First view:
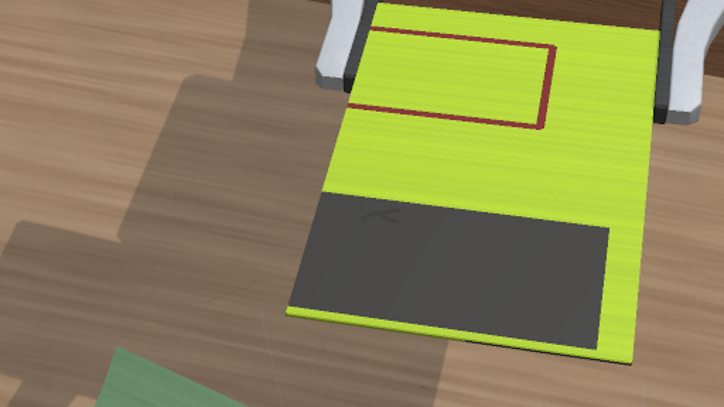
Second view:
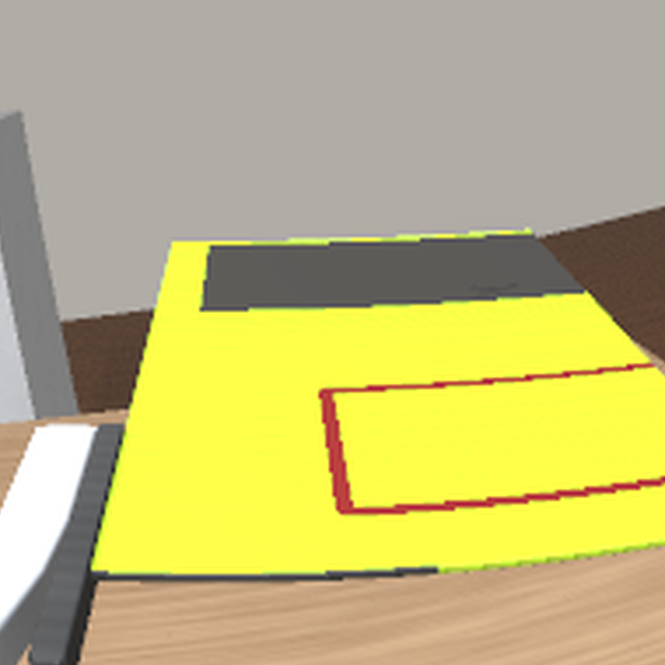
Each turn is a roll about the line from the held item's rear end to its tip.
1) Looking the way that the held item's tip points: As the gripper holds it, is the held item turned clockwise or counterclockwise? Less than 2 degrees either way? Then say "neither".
neither
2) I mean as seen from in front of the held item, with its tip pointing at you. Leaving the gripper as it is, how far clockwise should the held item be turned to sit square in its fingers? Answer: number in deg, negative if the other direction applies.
-0.9
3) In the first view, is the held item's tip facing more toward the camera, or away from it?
Toward
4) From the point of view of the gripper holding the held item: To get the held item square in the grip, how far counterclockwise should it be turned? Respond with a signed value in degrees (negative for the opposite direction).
-0.9
